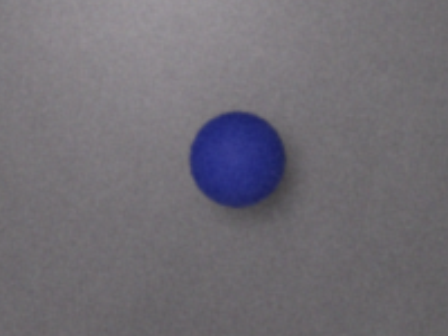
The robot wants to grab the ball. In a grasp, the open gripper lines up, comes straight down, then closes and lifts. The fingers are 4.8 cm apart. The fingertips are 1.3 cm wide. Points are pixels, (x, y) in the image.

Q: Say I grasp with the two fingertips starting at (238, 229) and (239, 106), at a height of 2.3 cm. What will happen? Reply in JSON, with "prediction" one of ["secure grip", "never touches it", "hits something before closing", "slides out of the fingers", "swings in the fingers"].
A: {"prediction": "secure grip"}
